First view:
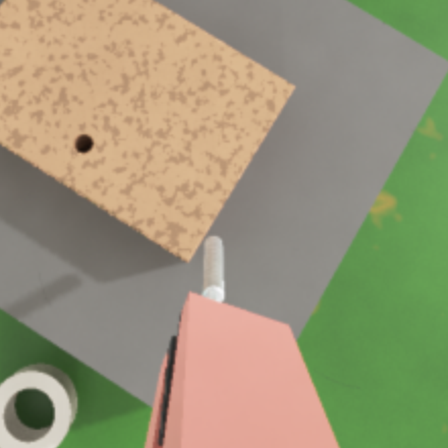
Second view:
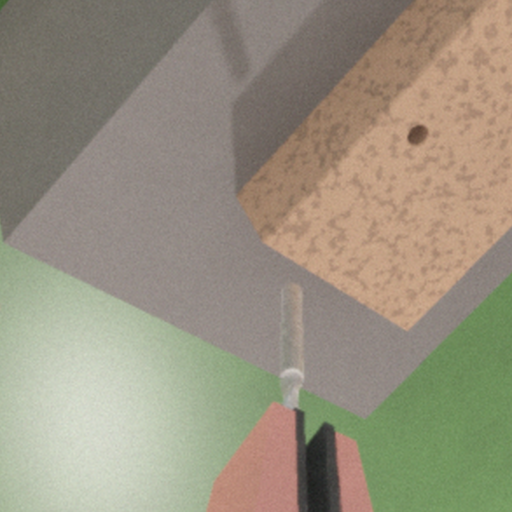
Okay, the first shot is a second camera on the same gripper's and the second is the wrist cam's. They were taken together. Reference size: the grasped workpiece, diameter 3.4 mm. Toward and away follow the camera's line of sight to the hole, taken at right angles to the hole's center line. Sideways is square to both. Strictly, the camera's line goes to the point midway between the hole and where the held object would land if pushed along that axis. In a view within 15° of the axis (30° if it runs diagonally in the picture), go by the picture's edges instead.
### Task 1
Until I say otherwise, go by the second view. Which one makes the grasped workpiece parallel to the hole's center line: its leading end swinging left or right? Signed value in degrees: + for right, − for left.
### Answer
-13

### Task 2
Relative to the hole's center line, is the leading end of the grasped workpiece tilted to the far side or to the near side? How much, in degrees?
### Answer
Far side, 19°

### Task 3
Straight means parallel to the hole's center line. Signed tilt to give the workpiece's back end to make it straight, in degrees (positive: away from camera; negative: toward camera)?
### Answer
+19°

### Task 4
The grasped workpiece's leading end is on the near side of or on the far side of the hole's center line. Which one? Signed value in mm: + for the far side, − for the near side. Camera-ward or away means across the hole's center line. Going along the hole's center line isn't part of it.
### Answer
4

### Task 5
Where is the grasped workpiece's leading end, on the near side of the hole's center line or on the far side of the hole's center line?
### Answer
Far side
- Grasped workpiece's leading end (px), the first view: [213, 243]
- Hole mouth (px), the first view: [83, 143]
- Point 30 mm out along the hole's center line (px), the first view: [65, 117]
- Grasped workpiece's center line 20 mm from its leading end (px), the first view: [213, 287]
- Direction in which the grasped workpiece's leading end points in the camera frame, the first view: [0.01, -0.17, 0.98]
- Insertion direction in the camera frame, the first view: [-0.05, 0.21, 0.98]
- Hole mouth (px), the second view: [418, 135]
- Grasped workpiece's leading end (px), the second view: [291, 290]
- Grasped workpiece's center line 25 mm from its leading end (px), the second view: [292, 385]
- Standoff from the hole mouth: 7 mm
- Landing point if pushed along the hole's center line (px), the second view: [276, 264]
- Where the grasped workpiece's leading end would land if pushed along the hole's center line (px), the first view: [211, 244]
